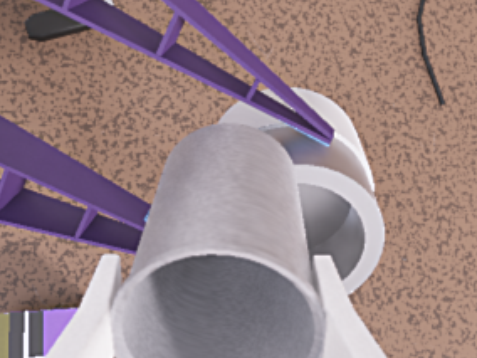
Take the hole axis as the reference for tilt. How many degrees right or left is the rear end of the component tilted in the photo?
2° left.

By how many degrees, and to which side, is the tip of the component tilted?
2° to the right

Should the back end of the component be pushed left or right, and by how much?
Right, 2°

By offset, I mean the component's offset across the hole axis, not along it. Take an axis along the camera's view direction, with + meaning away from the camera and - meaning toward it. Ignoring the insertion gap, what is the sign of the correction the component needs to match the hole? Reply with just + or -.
+

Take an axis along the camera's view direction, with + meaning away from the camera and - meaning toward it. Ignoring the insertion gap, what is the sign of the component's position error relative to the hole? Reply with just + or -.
-

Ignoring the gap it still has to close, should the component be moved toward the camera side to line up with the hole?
No

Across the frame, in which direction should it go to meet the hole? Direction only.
right
